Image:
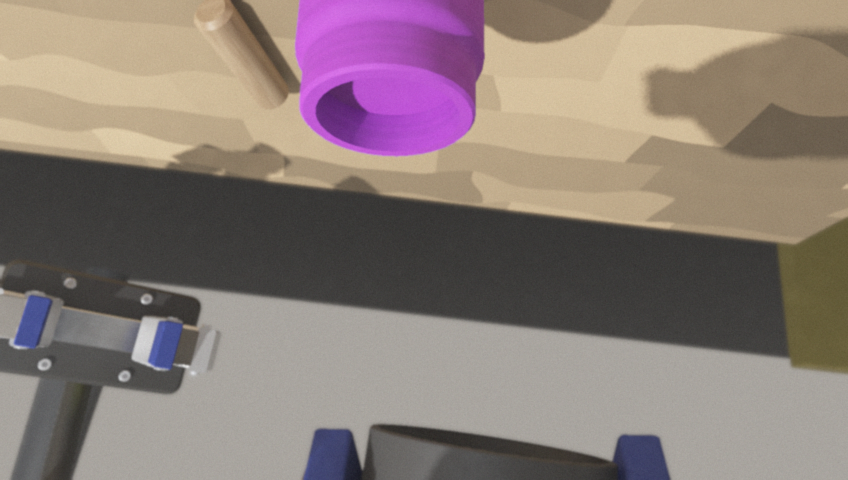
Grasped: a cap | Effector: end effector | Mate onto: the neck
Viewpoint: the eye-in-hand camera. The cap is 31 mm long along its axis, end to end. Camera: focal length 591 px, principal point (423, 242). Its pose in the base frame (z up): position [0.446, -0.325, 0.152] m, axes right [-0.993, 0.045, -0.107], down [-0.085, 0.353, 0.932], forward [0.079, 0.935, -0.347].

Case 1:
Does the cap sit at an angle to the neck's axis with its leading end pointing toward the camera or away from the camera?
toward

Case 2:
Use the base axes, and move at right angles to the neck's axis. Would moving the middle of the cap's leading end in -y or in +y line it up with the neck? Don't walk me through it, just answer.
+y

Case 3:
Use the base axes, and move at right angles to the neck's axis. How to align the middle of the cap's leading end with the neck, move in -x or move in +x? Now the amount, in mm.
+x, 23 mm

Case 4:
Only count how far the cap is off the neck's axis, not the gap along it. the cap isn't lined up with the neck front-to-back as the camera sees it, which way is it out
forward, toward the camera

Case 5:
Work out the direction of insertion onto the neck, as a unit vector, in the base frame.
[0.09, -0.05, -1.00]

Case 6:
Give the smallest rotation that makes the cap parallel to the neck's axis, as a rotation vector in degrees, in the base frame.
[3, -7, 1]

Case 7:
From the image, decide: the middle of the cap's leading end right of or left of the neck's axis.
right

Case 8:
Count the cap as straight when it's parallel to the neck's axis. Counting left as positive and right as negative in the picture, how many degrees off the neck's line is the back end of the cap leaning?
7°
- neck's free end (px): (388, 118)
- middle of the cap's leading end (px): (490, 442)
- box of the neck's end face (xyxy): [303, 69, 471, 156]
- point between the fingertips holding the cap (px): (482, 457)
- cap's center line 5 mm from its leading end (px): (487, 469)
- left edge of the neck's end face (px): (304, 117)
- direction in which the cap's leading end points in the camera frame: [0.14, -0.96, 0.24]
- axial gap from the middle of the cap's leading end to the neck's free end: 75 mm
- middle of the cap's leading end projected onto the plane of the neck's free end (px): (485, 101)
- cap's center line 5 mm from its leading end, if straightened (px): (490, 470)
